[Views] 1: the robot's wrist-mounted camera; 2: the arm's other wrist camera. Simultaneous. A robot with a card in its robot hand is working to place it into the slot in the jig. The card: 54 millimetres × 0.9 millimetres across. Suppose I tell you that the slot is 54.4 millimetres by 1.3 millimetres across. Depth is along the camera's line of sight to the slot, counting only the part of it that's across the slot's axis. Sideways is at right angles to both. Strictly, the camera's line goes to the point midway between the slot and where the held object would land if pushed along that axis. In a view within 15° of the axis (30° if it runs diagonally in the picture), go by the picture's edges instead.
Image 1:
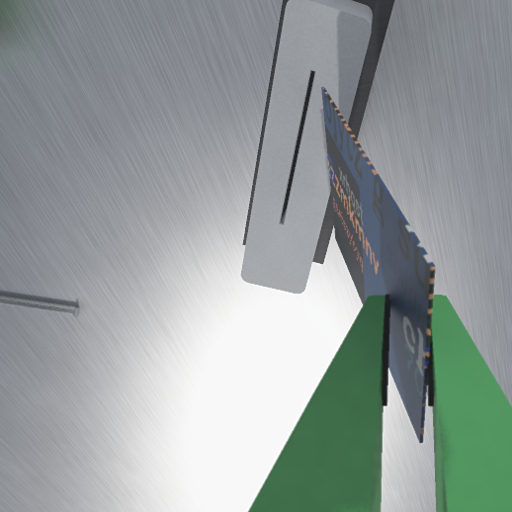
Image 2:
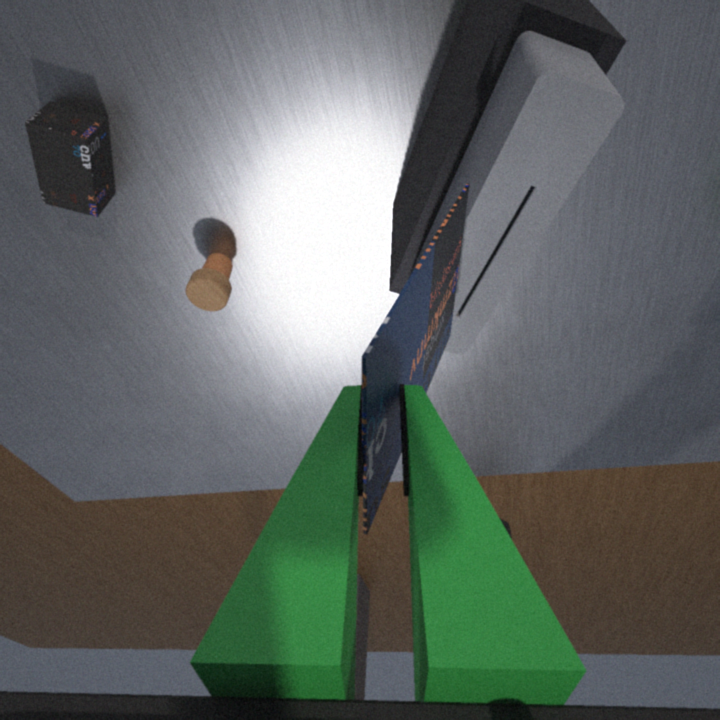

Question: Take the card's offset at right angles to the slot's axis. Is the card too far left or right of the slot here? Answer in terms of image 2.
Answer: left
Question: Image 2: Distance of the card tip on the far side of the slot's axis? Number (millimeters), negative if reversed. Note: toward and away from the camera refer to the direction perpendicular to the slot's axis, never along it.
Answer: -5.6
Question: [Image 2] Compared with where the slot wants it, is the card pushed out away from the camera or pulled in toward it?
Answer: Pulled in
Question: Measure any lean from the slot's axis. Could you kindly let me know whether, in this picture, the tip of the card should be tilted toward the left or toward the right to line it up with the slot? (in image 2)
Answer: The tip should be tilted toward the left.
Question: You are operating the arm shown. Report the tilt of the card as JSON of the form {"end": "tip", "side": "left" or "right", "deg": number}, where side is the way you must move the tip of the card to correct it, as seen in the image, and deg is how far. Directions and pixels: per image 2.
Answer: {"end": "tip", "side": "left", "deg": 15}
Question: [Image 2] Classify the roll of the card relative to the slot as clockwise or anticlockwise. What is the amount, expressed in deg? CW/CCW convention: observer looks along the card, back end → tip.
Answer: anticlockwise, 18 deg
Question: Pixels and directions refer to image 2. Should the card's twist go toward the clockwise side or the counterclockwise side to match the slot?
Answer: clockwise
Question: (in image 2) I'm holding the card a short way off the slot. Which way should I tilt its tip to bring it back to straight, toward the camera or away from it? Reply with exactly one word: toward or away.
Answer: toward
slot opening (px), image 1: x=295, y=154
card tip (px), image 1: x=330, y=170
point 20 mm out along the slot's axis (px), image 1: x=286, y=177
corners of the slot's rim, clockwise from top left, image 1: x=310, y=73, x=314, y=75, x=283, y=222, x=280, y=221
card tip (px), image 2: x=457, y=267
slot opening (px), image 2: x=491, y=259
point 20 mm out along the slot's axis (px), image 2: x=498, y=297
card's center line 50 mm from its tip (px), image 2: x=414, y=358
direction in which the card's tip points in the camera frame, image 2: [0.36, -0.61, 0.71]
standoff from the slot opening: 8.4 mm
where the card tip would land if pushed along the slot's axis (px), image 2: x=456, y=252
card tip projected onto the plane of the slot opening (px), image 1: x=332, y=161
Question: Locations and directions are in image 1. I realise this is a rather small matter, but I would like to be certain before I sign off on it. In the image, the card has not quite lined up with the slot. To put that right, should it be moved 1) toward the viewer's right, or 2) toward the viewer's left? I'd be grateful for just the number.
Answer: 2
